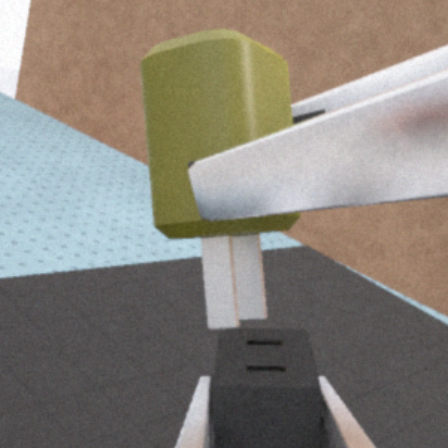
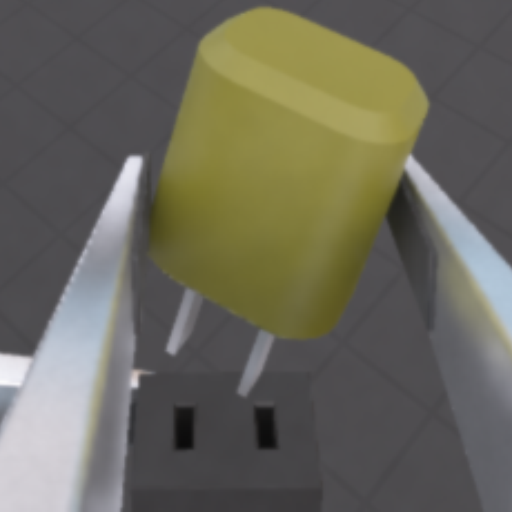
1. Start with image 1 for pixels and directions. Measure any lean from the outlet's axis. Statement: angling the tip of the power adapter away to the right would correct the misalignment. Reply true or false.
false

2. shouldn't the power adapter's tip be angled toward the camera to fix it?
no

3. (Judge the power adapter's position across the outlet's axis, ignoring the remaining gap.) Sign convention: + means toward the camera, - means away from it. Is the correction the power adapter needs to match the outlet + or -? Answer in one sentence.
The correction is -.

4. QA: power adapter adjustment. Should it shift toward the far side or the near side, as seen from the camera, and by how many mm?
Far side, 1.9 mm

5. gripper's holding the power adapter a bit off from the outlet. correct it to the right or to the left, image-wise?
to the right

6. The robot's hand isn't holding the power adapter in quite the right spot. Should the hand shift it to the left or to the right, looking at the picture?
It should shift it to the right.

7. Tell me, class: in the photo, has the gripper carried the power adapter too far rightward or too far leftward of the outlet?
It has carried it too far leftward.
